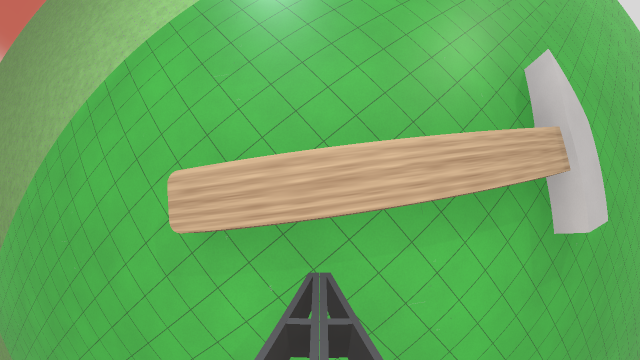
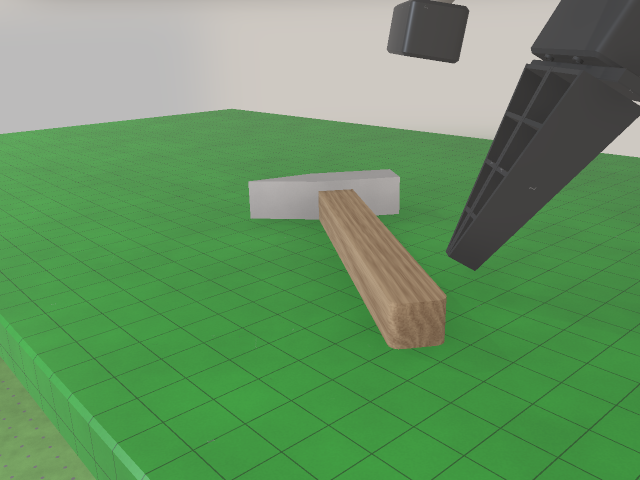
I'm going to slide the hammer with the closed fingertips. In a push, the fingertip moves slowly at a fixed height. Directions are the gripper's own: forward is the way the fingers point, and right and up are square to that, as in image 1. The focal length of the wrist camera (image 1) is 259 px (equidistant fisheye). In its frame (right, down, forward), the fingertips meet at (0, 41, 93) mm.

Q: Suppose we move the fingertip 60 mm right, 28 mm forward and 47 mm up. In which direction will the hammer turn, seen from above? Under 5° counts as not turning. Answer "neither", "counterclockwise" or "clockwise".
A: clockwise

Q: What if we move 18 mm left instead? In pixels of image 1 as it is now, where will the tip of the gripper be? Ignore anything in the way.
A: (272, 286)

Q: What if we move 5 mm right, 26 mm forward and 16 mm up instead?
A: (330, 220)

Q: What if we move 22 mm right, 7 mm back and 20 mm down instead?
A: (372, 330)
